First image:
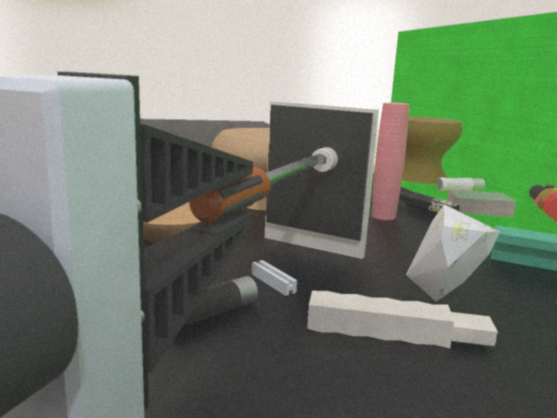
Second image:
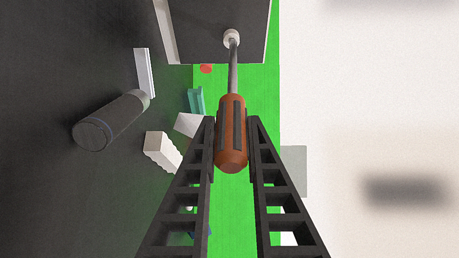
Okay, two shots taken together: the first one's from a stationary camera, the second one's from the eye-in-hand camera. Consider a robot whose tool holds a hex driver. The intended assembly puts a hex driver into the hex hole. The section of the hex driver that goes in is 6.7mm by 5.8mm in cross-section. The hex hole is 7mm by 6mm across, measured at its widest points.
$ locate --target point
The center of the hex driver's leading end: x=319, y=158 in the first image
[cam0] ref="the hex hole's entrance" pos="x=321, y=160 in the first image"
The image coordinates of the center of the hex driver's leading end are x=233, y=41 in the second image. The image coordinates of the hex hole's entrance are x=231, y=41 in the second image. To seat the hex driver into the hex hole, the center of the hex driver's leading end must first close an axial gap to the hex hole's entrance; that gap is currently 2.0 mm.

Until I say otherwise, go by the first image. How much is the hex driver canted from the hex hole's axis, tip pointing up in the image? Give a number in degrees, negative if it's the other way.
1
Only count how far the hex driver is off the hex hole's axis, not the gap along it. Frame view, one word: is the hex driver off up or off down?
up
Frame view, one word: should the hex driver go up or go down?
down
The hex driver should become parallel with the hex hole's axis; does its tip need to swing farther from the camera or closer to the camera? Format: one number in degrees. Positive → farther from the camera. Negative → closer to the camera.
0
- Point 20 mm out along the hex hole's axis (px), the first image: x=309, y=165
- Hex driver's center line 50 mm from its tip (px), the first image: x=285, y=172
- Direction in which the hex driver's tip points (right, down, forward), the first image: [0.46, -0.24, 0.86]
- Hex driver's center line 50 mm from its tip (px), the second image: x=232, y=73
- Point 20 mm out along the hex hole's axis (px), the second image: x=231, y=52
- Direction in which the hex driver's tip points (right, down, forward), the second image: [0.02, -0.74, 0.67]
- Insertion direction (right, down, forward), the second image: [0.00, -0.74, 0.67]
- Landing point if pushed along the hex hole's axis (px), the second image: x=233, y=40
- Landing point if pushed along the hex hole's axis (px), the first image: x=321, y=157
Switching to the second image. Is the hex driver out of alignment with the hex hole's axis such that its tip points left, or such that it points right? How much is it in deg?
Right, 1°
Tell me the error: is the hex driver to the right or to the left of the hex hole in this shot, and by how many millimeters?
To the right, 2 millimeters
